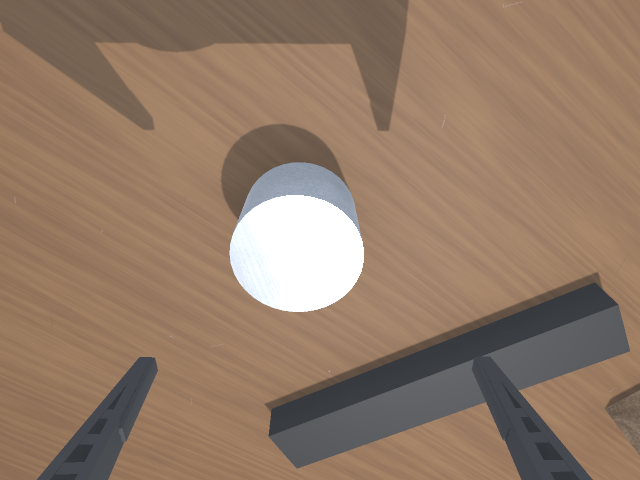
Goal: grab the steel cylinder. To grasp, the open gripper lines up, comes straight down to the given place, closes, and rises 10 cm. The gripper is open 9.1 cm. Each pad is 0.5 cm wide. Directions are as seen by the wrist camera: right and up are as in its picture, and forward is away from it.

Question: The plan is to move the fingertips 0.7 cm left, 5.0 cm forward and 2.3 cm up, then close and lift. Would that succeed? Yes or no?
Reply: No

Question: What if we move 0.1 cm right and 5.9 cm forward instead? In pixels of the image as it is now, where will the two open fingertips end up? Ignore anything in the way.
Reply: [212, 323] and [425, 323]

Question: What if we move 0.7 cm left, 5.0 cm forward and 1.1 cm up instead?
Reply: [187, 300] and [412, 300]
